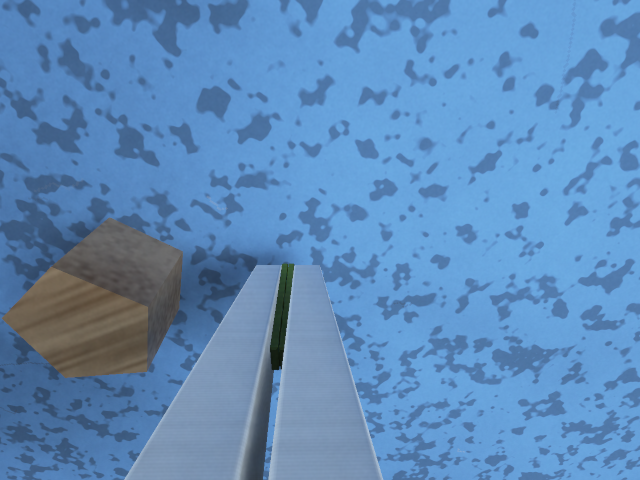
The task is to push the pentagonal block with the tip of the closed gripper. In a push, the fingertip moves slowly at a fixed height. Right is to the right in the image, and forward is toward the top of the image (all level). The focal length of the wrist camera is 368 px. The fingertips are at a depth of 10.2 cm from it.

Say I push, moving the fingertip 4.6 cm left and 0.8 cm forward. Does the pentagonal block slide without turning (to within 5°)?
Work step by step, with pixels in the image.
The push goes from [288, 272] to [113, 247].
In the image, it goes mostly left.
The center of mass is at [110, 298].
The push's line passes above the center of mass.
Pushing left, above the center of mass, turns it counterclockwise.
Answer: No.

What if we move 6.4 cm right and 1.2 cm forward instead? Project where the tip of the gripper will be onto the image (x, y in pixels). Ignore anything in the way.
[530, 232]

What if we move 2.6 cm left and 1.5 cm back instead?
[202, 317]
